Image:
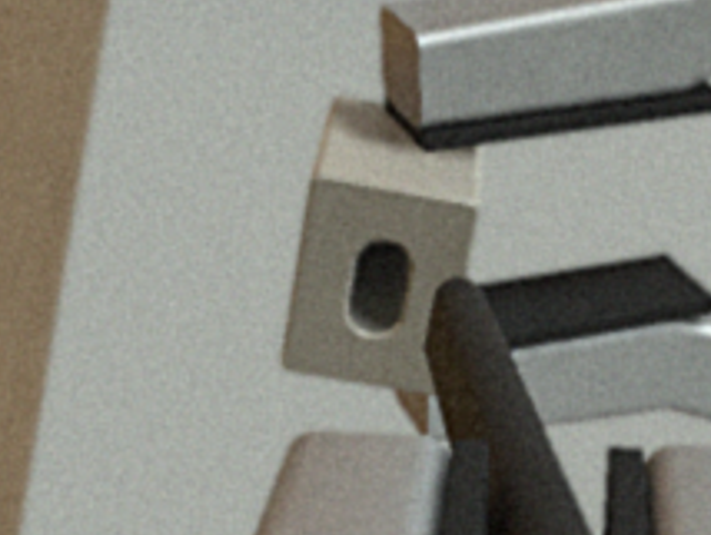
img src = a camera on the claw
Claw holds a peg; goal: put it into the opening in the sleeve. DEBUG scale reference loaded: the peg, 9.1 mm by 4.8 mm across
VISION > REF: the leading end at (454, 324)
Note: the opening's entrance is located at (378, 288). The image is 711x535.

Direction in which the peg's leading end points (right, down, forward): [-0.13, -0.19, 0.97]
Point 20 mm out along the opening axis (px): (367, 374)
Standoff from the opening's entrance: 5.3 mm
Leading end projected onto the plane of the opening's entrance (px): (454, 303)
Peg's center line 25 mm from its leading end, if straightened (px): (451, 443)
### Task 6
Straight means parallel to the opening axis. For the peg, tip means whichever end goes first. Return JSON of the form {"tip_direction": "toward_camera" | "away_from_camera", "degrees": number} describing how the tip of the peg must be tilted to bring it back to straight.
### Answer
{"tip_direction": "toward_camera", "degrees": 10}
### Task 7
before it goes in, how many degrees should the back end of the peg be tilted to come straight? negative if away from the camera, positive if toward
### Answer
-10°
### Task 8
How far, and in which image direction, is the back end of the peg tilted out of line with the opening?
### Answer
4° to the right
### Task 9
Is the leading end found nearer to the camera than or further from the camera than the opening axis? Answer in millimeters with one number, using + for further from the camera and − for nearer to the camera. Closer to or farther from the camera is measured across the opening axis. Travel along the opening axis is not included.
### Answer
0.9
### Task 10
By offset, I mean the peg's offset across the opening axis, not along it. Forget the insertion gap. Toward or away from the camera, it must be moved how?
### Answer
Toward the camera
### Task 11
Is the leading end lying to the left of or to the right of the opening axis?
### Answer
Right
